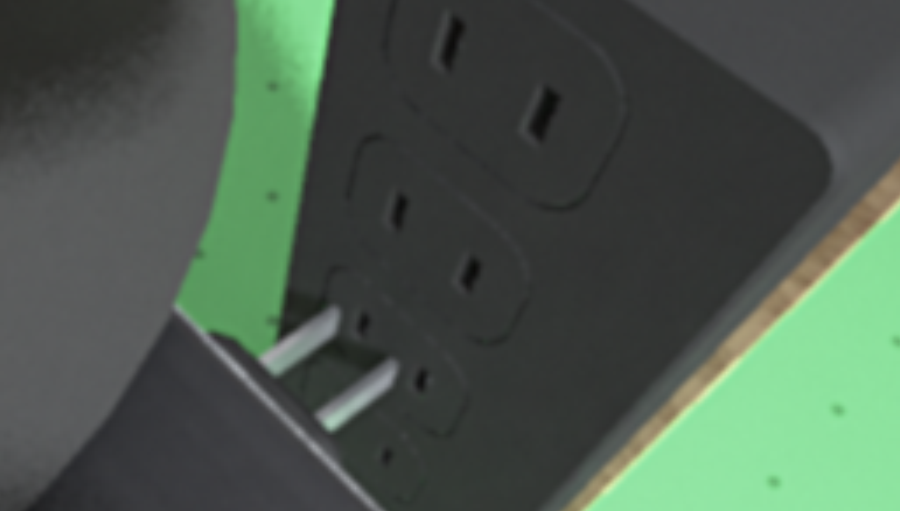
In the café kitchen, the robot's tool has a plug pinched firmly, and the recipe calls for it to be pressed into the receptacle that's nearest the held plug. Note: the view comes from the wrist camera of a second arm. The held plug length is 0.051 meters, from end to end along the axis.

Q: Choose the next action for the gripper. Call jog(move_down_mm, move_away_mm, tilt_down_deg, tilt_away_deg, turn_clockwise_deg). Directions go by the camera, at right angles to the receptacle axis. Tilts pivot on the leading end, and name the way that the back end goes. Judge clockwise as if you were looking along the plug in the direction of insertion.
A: jog(3.5, -4.3, 2, 4, 3)
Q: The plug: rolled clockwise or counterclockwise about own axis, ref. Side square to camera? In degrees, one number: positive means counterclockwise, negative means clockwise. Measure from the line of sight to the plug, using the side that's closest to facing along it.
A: 20
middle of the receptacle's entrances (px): x=389, y=352
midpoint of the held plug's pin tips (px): x=363, y=344
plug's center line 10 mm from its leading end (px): x=318, y=377
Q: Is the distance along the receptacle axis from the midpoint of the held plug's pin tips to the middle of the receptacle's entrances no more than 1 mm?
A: yes
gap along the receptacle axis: 0 mm
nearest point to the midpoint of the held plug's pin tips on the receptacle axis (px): x=387, y=354
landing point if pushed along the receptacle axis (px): x=365, y=343
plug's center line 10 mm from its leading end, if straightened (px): x=317, y=380
